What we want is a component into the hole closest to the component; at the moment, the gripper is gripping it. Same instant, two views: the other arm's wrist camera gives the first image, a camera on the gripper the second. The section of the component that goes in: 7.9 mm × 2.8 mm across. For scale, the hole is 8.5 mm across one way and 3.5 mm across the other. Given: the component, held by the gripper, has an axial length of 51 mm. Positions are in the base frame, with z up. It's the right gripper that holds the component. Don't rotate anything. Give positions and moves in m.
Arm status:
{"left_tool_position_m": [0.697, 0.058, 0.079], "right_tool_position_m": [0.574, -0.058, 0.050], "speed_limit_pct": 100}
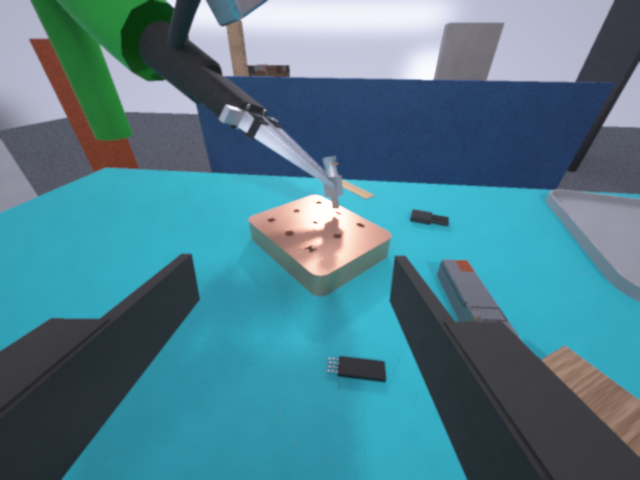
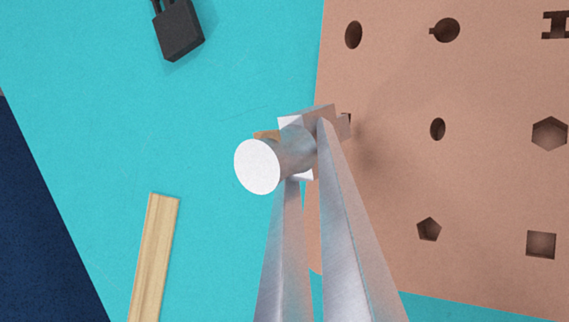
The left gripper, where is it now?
[0.697, 0.058, 0.079]
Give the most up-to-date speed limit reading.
100%
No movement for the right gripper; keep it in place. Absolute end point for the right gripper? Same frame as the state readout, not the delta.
[0.574, -0.058, 0.050]
